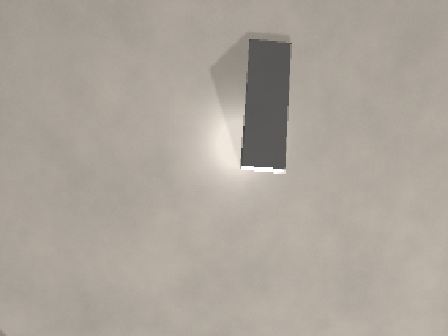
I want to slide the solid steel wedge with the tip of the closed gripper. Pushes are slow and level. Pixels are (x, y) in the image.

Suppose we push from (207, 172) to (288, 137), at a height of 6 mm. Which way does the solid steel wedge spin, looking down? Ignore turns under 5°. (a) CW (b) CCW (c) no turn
b
